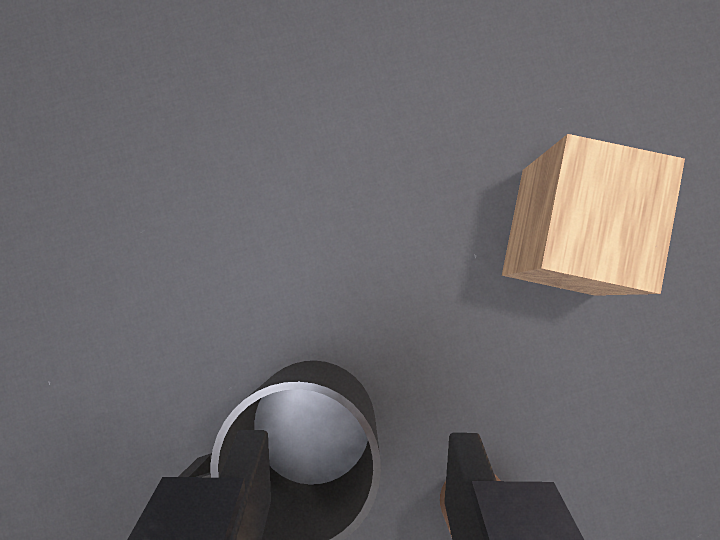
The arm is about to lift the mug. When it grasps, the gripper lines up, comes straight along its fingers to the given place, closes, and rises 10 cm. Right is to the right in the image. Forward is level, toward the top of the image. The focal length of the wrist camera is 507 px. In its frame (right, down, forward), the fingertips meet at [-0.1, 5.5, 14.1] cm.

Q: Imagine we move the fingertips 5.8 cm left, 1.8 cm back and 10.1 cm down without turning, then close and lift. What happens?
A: It's held firmly, and lifts cleanly.
